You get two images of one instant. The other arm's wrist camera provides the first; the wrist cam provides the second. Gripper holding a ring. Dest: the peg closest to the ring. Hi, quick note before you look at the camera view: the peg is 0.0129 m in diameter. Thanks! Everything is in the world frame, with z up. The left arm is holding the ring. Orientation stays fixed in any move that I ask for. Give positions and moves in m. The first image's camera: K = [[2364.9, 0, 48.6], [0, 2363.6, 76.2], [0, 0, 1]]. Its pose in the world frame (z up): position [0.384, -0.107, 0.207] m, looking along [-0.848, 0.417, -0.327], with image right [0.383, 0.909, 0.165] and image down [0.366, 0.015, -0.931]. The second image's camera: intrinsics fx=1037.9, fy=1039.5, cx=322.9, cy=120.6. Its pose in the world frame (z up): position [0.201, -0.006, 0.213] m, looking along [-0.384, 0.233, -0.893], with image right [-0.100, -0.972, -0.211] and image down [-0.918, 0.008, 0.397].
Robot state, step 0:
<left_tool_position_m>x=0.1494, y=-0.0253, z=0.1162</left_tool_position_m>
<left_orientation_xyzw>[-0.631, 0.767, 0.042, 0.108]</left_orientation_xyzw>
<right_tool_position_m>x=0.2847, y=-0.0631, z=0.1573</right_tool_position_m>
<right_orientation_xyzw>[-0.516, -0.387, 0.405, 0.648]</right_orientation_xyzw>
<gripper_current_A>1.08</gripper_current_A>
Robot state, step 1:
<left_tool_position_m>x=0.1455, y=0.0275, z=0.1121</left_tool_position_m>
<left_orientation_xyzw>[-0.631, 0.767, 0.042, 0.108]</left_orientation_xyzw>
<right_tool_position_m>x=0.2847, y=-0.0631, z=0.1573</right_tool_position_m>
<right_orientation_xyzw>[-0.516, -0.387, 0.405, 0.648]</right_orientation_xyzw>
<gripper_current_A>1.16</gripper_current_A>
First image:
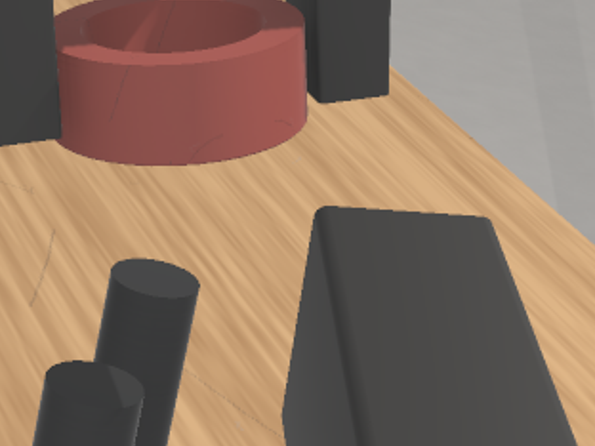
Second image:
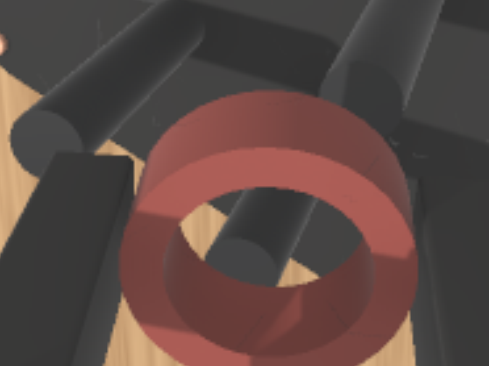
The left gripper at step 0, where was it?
x=0.1494, y=-0.0253, z=0.1162

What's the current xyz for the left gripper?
x=0.1455, y=0.0275, z=0.1121

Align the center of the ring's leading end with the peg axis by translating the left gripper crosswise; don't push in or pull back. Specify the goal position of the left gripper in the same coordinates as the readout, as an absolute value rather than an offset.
x=0.1439, y=0.0239, z=0.1121

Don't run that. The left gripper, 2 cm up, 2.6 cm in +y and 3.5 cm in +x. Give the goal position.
x=0.1805, y=0.0535, z=0.1321

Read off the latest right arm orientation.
[-0.516, -0.387, 0.405, 0.648]
